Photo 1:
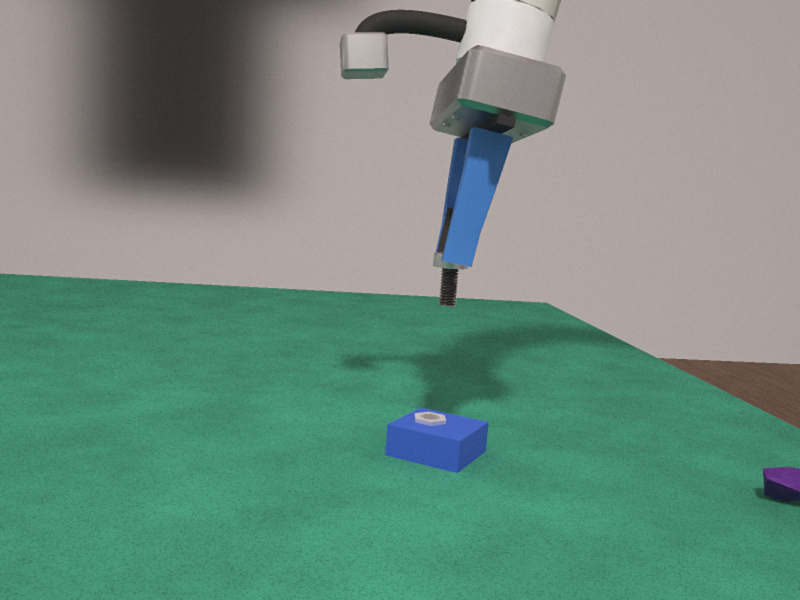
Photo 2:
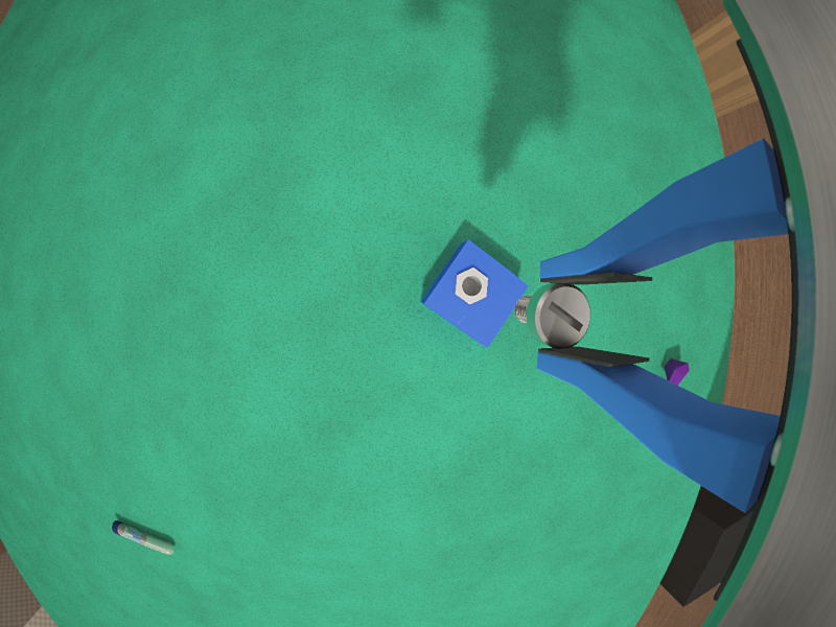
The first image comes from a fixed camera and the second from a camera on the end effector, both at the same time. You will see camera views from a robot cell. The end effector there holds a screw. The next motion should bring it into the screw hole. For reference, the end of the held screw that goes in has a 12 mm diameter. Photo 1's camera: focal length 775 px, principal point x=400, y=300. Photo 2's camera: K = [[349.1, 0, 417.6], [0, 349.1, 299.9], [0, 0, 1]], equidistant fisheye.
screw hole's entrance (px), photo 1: x=430, y=416
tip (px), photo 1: x=447, y=305
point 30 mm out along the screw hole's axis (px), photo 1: x=433, y=373
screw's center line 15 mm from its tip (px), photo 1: x=449, y=282
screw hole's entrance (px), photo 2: x=471, y=285
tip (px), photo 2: x=526, y=309
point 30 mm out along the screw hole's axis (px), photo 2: x=485, y=286
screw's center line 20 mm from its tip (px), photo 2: x=547, y=313
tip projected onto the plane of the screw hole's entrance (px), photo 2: x=477, y=300
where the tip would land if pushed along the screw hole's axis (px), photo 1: x=437, y=421
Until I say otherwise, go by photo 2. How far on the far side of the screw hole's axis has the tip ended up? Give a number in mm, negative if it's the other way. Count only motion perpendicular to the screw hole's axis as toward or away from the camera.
4.5
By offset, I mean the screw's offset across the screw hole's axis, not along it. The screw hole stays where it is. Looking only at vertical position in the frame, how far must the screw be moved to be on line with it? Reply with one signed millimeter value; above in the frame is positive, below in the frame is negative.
+8.7 mm
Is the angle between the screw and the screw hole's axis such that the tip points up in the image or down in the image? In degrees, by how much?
0°
